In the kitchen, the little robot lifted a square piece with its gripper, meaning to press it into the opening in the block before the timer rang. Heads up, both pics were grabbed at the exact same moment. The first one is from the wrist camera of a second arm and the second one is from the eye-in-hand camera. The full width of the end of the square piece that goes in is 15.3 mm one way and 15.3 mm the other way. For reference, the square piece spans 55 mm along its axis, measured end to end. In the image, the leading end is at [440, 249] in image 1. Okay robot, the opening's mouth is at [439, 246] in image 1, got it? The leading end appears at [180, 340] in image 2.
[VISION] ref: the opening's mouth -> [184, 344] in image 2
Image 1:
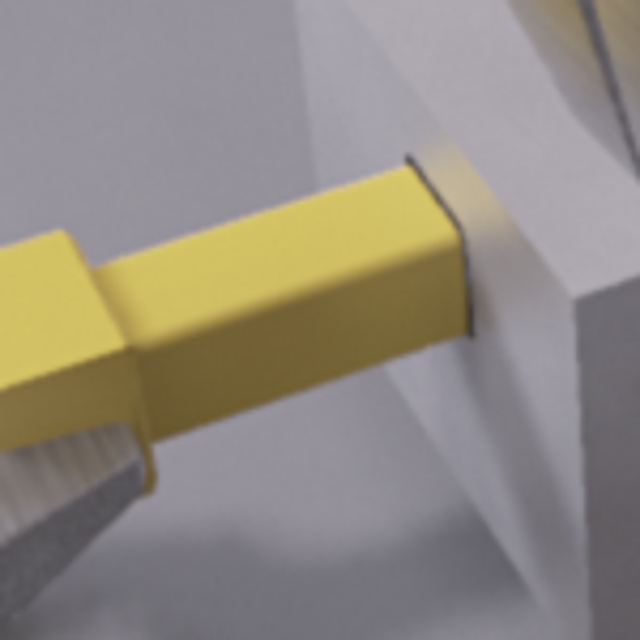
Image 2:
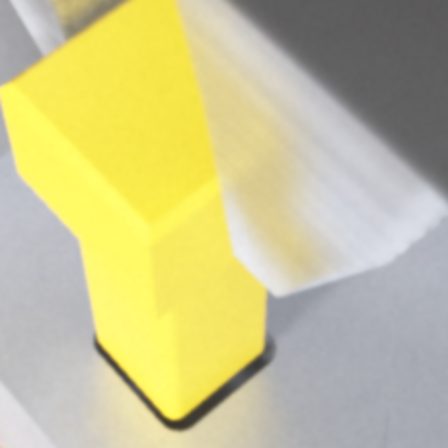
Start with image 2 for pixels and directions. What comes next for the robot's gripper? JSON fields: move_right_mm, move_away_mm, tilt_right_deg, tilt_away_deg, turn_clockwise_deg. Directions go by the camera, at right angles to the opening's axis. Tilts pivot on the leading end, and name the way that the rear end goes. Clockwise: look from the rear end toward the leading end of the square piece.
{"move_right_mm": 0.4, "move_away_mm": -0.4, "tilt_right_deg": 0, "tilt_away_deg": 0, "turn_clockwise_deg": 0}
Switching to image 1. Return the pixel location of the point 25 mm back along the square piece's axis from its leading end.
[230, 320]
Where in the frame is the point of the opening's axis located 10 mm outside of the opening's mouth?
[357, 274]
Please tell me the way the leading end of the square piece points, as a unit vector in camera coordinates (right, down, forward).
[0.88, -0.29, 0.36]
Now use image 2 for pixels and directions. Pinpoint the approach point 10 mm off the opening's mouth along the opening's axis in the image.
[182, 309]
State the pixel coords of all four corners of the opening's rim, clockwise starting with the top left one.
[84, 337], [192, 254], [285, 350], [176, 440]
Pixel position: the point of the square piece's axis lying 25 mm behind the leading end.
[174, 246]
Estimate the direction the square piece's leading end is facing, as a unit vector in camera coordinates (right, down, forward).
[0.03, 0.52, 0.85]
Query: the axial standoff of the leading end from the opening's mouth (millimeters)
0.2
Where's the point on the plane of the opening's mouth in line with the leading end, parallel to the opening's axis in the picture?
[180, 341]
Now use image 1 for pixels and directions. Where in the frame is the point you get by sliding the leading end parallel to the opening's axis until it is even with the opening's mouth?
[441, 249]
